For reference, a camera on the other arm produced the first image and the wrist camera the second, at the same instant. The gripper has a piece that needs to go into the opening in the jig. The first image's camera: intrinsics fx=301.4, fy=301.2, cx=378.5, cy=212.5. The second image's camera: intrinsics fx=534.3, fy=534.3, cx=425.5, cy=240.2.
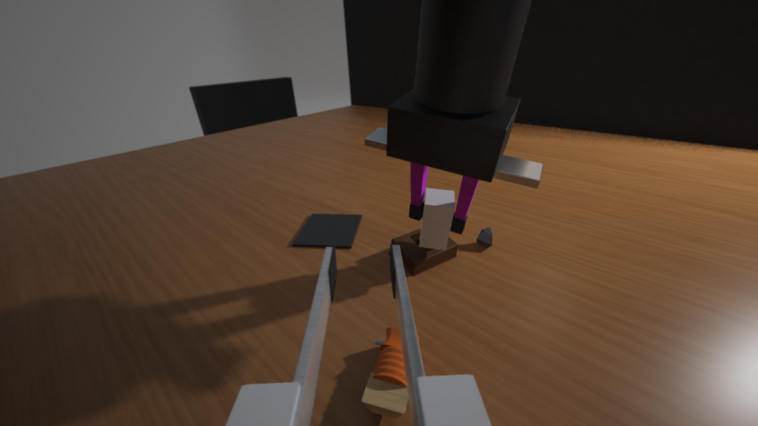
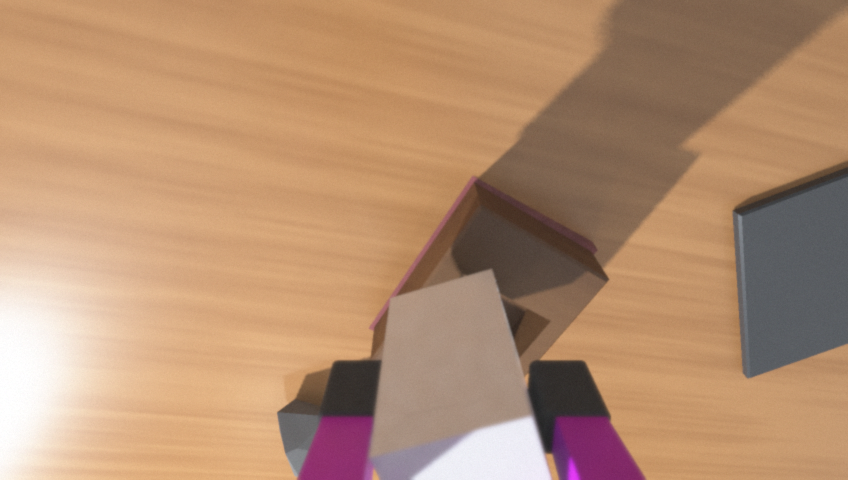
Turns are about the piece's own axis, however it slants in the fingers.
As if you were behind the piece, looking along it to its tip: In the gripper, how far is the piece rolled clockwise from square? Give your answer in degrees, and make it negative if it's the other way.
-18
